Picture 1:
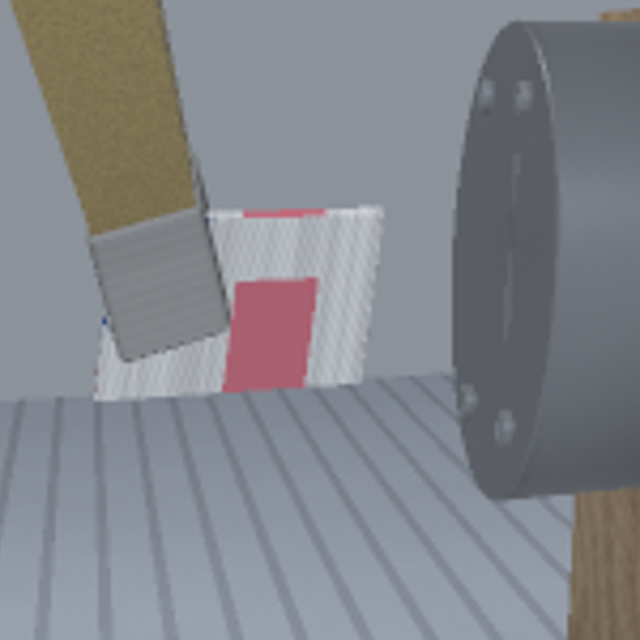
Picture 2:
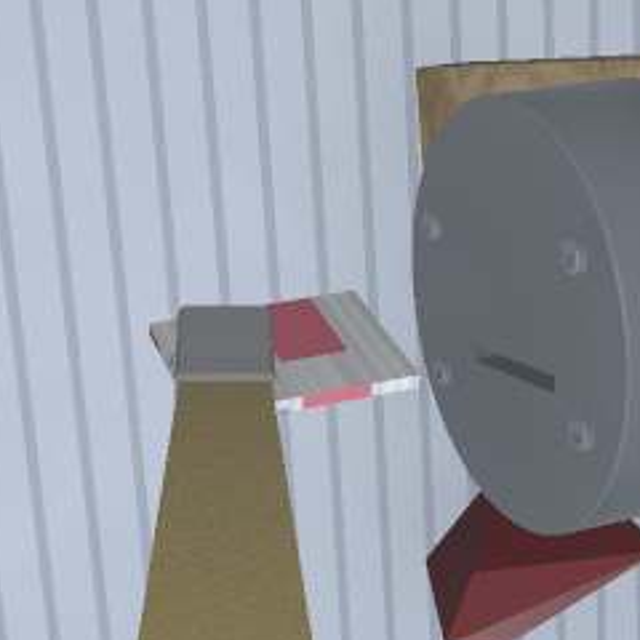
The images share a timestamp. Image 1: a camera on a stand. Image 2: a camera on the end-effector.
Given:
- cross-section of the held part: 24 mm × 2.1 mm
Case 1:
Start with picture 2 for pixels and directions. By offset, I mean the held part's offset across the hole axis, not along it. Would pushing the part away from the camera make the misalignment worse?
Yes
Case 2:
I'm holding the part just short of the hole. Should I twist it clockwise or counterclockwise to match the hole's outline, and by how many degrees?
Counterclockwise, 21.1 degrees.
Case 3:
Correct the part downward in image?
Yes
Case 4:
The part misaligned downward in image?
No
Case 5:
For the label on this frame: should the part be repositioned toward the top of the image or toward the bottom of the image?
Bottom
